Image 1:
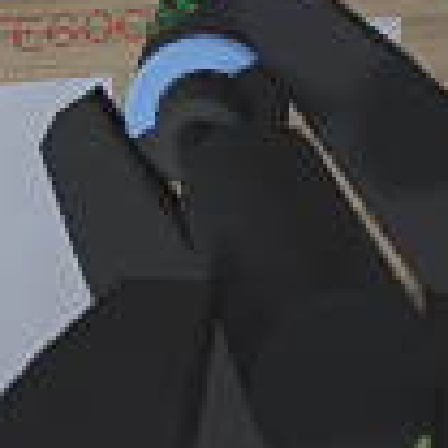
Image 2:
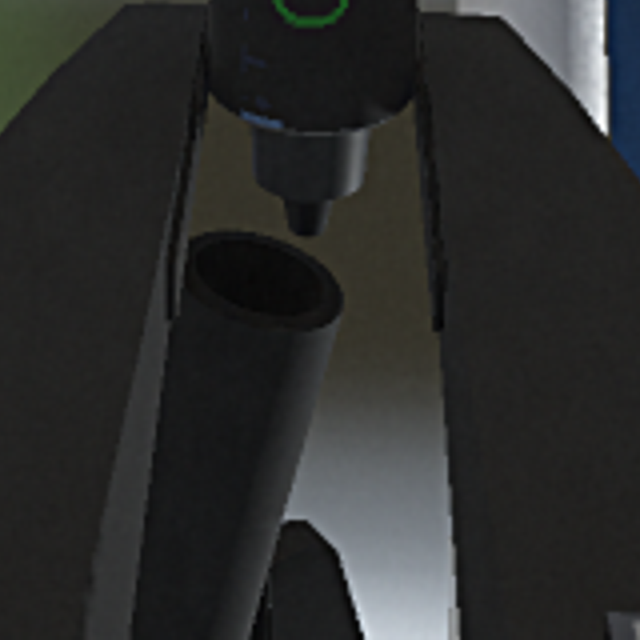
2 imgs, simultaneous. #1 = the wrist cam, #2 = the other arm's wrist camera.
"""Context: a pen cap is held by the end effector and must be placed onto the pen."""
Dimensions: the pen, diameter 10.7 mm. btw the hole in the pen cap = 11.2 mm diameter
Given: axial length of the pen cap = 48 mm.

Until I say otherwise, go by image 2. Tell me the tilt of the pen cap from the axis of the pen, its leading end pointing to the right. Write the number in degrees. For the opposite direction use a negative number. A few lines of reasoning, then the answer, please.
Leading end at (259, 276)
30 mm back along its center line: (174, 584)
If it were straight, that would be at (252, 588)
The difference has a component of 77.4 px to the left
At about 11.47 px/mm, that's 77.4 / 11.47 = 6.7 mm
Its back end leans asin(6.7 / 30) = 13° that way, so its leading end points to the right
Final answer: 13
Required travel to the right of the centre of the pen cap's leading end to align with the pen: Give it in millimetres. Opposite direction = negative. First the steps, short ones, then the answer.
Leading end at (259, 276), pen at (307, 227)
Gap along the axis ≈ 1.8 mm
Pushed straight on, it lands at (260, 257)
Its miss has a component of 45.8 px to the left
Scale that way ≈ 11.76 px/mm
Offset = 45.8 / 11.76 = 3.9 mm
Final answer: 3.9
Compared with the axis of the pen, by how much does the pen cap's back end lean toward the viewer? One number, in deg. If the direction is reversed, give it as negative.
2
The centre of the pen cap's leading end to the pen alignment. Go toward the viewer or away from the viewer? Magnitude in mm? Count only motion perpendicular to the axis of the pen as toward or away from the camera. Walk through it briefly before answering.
Image 2: leading end at (259, 276), pen at (307, 227)
Image 1: leading end at (254, 189), pen at (194, 162)
Let g be the gap along the axis, d the offset away from image 2's camera, and s the offset to the right in image 2
s ≈ -3.9 mm
In image 2 it looks 4.0 mm out along the axis: 0.87 g - 0.49 d - 0.01 s = 4.0
In image 1 it looks 6.3 mm across the axis (right is positive): -0.73 d - 0.69 s = 6.3
Solving: g = 1.8 mm, d = -4.9 mm
Final answer: 4.9 mm away
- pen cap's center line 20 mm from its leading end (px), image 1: (287, 257)
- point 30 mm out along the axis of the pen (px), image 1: (162, 302)
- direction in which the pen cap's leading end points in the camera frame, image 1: [-0.20, -0.17, 0.96]
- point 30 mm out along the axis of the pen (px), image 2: (297, 532)
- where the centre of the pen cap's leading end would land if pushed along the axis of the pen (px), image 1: (255, 182)
